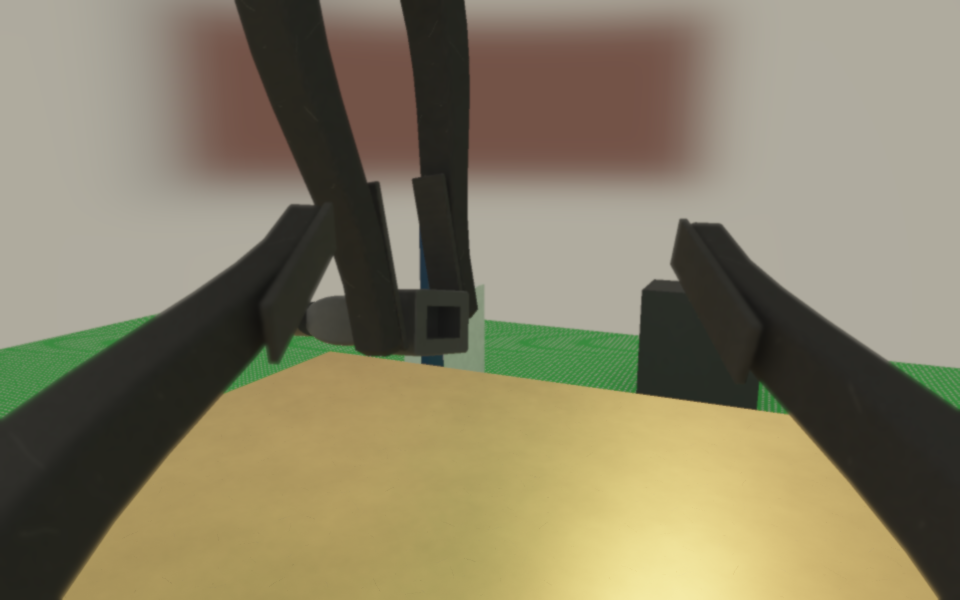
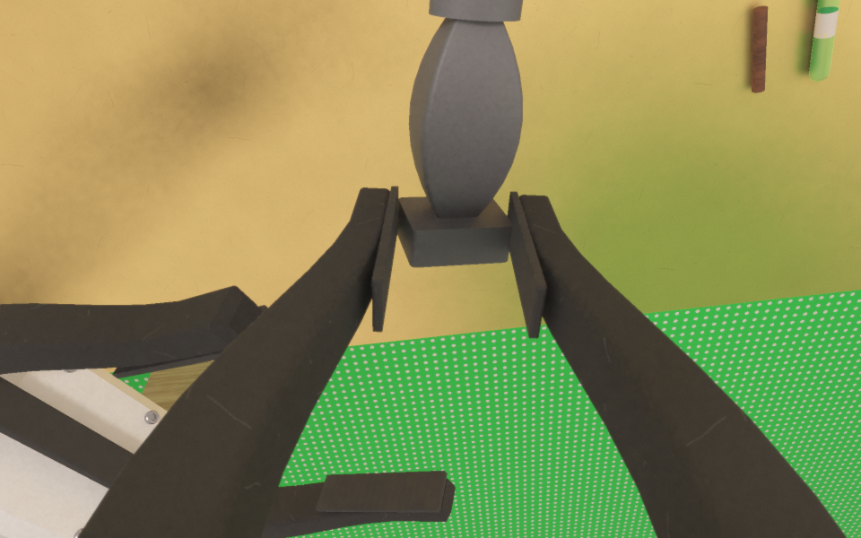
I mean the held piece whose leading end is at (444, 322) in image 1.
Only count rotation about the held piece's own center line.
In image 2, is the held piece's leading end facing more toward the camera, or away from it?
away

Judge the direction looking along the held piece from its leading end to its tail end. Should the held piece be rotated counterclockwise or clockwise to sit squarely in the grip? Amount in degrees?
counterclockwise, 15 degrees

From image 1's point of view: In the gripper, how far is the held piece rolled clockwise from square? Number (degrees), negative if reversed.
15

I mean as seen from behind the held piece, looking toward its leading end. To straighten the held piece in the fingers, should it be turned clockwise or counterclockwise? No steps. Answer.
clockwise

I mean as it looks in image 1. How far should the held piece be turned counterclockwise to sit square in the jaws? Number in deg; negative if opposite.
15
